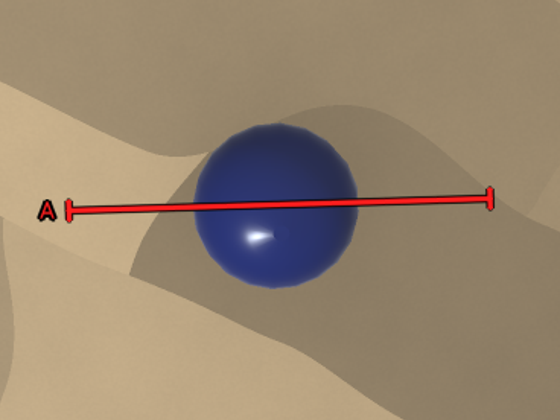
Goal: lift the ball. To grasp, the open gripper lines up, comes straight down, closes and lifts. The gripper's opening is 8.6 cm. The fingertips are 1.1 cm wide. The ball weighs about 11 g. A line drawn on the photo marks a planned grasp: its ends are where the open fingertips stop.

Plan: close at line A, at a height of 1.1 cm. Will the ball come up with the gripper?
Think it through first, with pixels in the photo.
Open fingertips: (68, 210) and (490, 198)
Way in: clear.
The fingers overlap it by 2.2 cm from their tips.
Width at the pads: 3.2 cm
Once gripped, the pads press on it head-on.
Weight: about 11 g
Center of mass: (275, 206), 0.1 cm horizontally from the middle of where it's gripped
The pads can hold that.
Answer: Yes.
